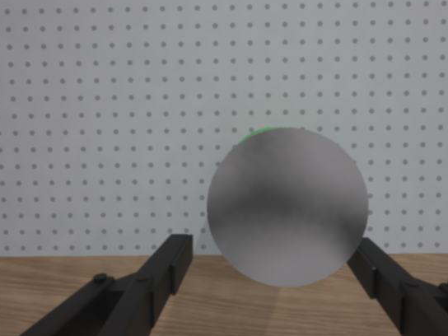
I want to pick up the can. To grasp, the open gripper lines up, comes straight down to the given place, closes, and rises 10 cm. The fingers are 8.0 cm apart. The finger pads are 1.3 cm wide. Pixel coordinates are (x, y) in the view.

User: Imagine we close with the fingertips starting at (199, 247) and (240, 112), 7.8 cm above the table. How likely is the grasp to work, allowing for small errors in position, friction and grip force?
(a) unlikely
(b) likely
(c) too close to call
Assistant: a
